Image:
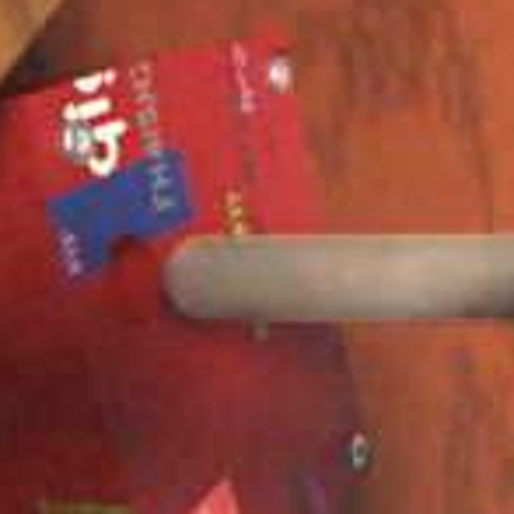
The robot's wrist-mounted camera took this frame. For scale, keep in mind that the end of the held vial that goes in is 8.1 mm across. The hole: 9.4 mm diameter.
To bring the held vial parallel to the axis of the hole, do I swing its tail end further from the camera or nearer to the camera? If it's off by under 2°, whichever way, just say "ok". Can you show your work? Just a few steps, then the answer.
If it were straight, the held vial would be seen about 52° from end-on
It's seen about 55° from end-on
Its tail end leans 55 - 52 = 3° further from the camera, so its leading end points nearer to the camera
So: nearer

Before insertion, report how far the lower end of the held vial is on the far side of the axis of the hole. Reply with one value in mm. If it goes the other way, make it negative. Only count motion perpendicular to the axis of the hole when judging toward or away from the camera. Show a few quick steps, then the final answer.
Leading end at [170, 277], hole at [132, 280]
Gap along the axis ≈ 4.9 mm
Pushed straight in, it lands at [134, 279]
Its miss has a component of 1.3 px further from the camera
Scale that way ≈ 5.99 px/mm
Offset = 1.3 / 5.99 = 0.2 mm
So: 0.2

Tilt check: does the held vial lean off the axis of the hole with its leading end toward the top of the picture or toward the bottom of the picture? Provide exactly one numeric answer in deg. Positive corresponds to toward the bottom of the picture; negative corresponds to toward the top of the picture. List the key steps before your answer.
Leading end at [170, 277]
30 mm back along its center line: [445, 279]
If it were straight, that would be at [438, 258]
The difference has a component of 20.7 px toward the bottom of the picture
At about 11.33 px/mm, that's 20.7 / 11.33 = 1.8 mm
Its tail end leans asin(1.8 / 30) = 3° that way, so its leading end points toward the top of the picture
So: -3
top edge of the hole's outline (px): [130, 233]
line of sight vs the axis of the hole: 50°
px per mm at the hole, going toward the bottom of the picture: 10.0
